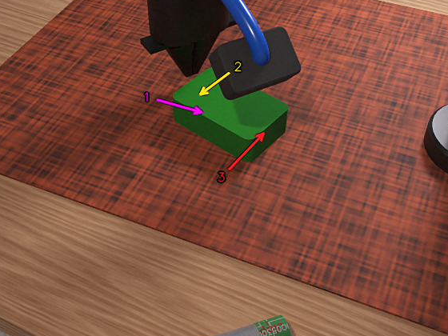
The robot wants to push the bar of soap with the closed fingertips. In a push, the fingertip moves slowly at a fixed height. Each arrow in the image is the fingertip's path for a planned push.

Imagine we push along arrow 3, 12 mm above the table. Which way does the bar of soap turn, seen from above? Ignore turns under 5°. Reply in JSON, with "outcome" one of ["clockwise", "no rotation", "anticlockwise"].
{"outcome": "anticlockwise"}
